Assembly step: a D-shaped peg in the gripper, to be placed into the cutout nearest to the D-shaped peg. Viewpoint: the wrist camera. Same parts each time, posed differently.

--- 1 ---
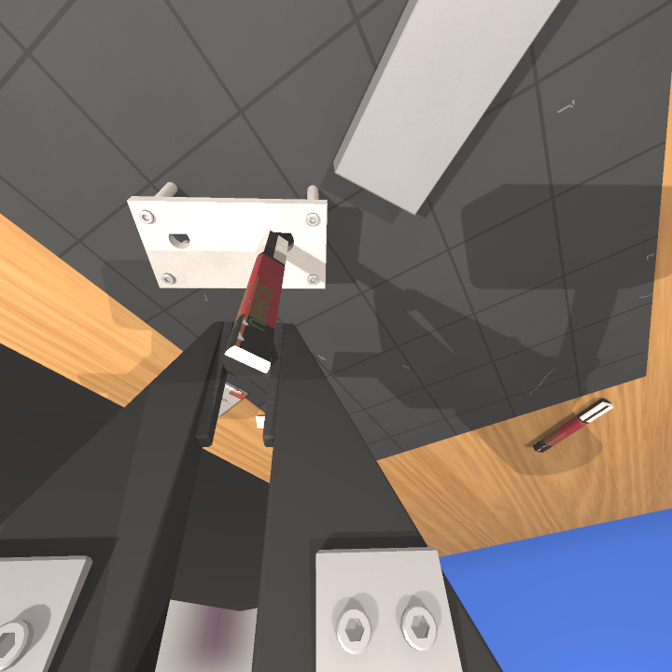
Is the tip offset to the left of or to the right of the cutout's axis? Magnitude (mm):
1.4 mm left
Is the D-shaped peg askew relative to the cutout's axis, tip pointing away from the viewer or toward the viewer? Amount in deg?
7° away

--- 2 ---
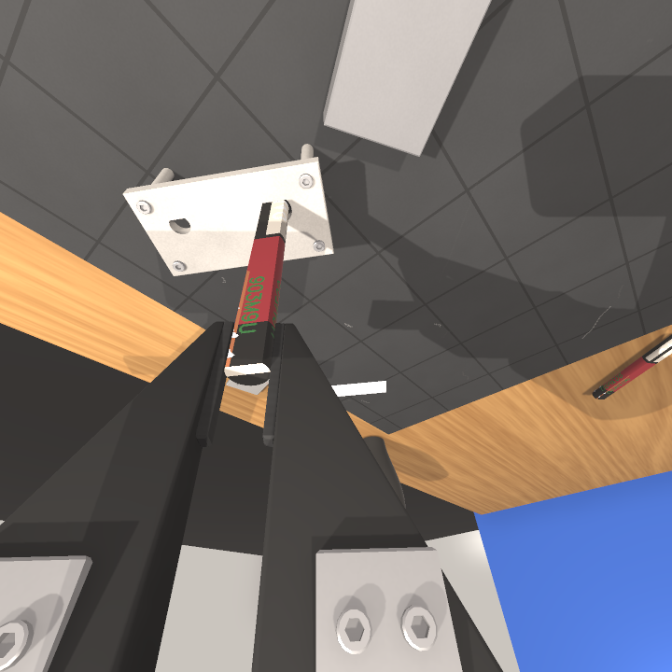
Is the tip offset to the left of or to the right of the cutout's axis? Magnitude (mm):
0.7 mm left
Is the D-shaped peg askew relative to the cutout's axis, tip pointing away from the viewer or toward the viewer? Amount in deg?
0°

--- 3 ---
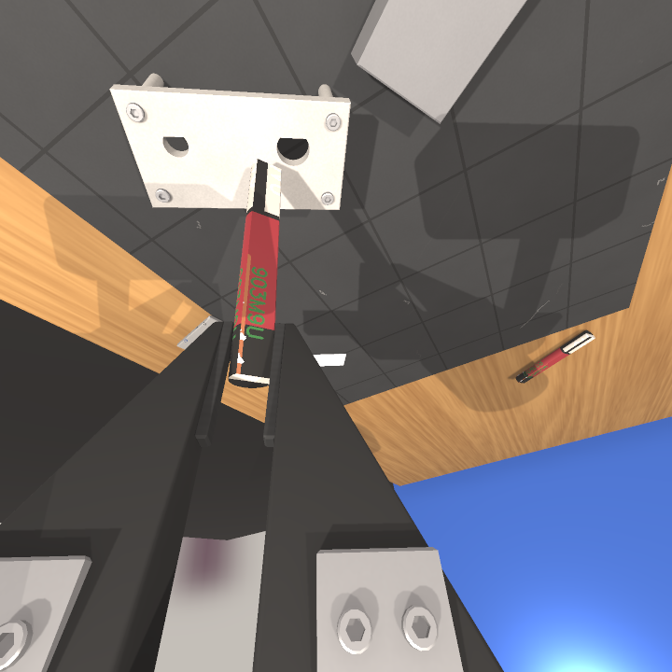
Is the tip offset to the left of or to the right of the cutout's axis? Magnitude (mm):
9.3 mm left
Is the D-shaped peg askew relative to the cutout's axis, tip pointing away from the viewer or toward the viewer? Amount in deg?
10° toward

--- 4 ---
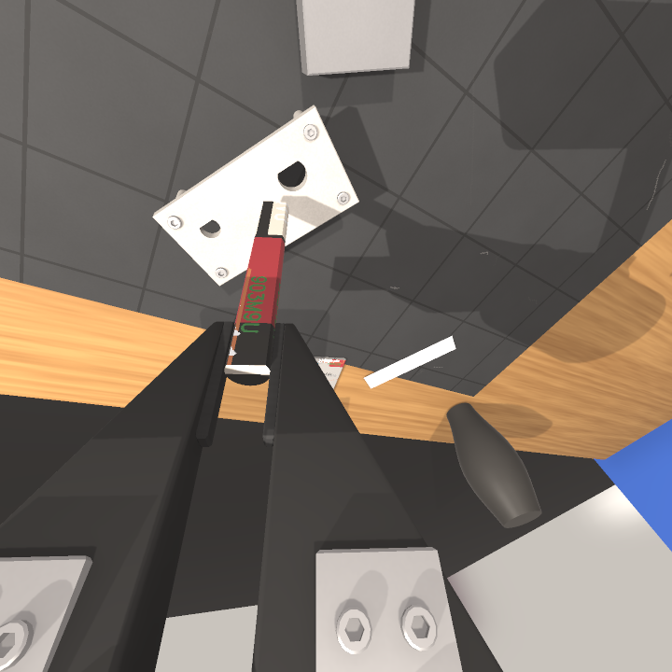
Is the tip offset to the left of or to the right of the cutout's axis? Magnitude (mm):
9.8 mm left
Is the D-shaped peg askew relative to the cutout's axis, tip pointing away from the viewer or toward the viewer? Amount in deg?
4° toward

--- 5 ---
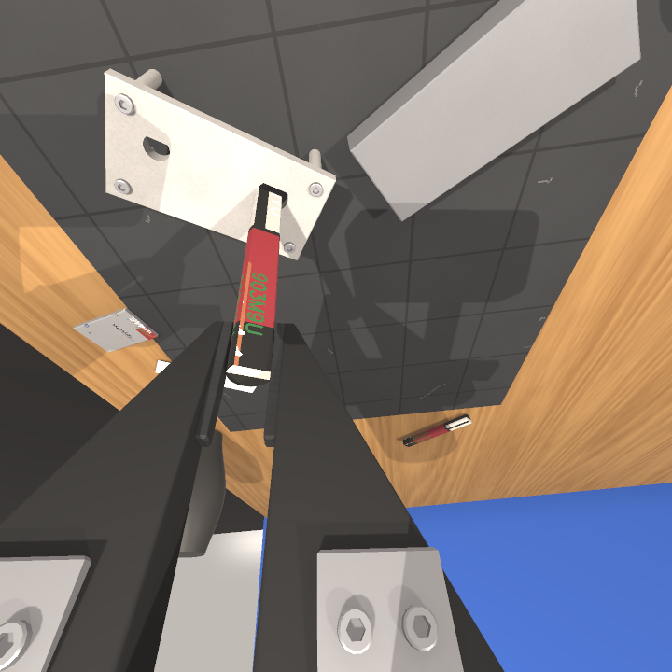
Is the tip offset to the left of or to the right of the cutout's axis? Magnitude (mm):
1.4 mm left
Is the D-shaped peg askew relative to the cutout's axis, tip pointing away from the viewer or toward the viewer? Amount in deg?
2° toward

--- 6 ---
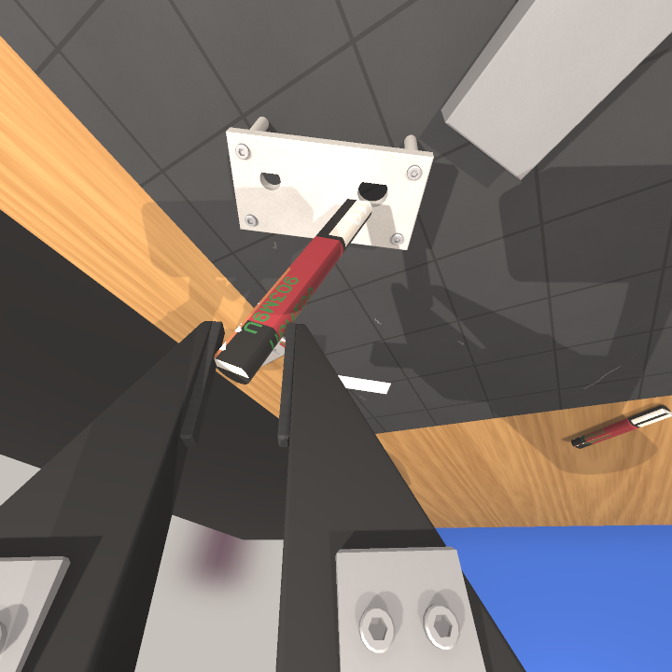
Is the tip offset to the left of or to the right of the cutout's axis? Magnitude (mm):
4.6 mm left
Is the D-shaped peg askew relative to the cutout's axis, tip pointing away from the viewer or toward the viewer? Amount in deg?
3° toward

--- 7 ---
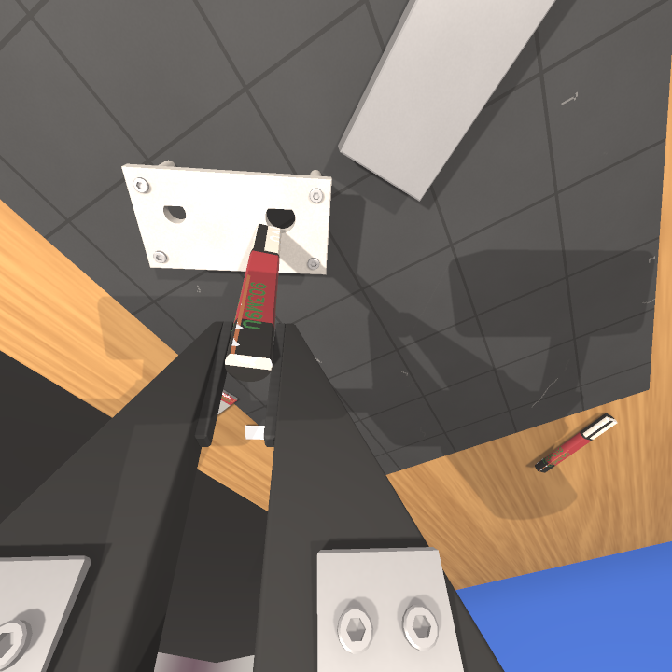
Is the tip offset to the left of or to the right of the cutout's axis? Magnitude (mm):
3.0 mm left

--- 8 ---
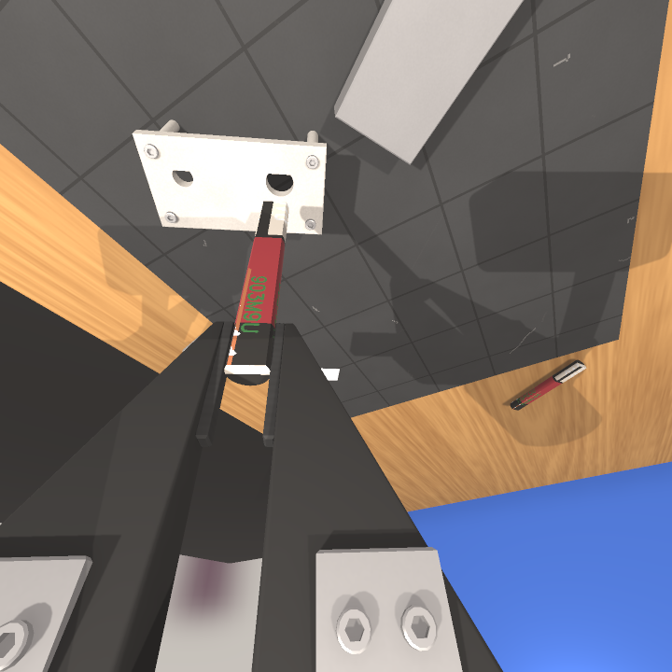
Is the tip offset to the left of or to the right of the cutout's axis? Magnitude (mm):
0.0 mm
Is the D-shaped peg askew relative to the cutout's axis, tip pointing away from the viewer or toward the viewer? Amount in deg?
0°
